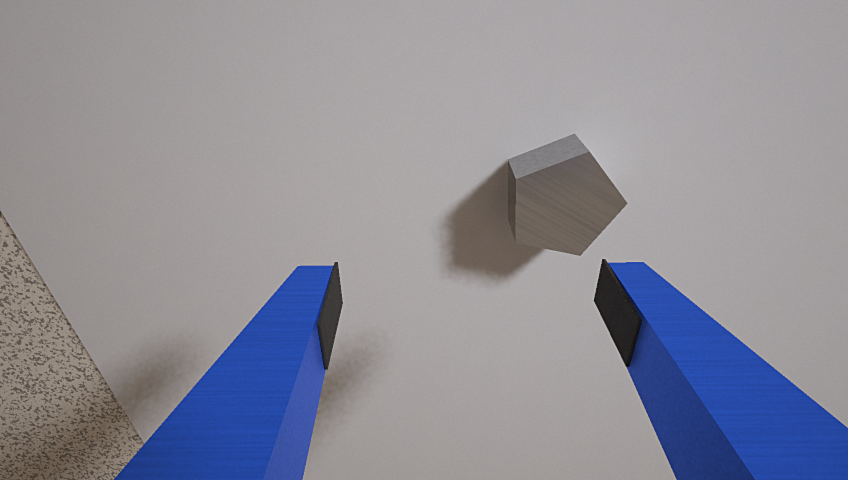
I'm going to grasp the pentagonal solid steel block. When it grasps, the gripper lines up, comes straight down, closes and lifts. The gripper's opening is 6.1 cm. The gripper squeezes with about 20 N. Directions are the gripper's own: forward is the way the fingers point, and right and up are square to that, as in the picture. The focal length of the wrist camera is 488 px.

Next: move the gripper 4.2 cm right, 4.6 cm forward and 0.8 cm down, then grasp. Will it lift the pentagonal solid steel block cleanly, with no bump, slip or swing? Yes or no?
Yes

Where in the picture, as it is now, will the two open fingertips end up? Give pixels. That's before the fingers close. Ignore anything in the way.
(493, 219) and (680, 217)
